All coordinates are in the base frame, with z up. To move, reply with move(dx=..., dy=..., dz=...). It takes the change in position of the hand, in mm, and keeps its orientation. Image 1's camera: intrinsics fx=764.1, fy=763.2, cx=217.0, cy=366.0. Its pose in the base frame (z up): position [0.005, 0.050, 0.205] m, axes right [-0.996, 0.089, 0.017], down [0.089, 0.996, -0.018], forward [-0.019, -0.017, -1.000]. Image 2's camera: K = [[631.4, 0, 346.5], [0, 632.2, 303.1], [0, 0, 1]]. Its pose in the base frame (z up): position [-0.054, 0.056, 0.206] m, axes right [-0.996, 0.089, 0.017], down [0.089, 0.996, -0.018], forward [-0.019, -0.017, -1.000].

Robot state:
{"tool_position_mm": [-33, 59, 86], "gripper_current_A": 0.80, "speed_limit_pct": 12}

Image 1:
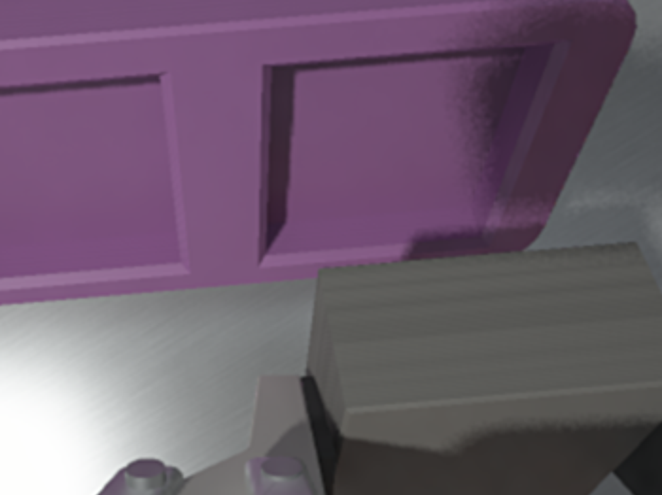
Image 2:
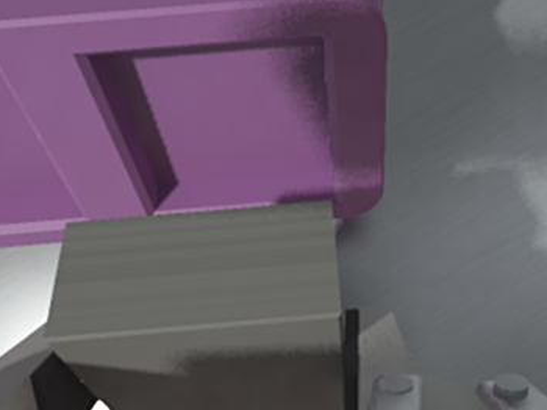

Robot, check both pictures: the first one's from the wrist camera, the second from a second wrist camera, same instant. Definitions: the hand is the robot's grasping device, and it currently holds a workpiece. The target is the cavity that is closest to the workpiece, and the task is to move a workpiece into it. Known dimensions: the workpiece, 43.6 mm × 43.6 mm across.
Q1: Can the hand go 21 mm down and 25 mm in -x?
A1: move(dx=-25, dy=0, dz=-21)
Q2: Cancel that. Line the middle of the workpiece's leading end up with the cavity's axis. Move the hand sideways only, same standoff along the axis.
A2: move(dx=0, dy=0, dz=1)
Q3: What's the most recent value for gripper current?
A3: 0.80 A
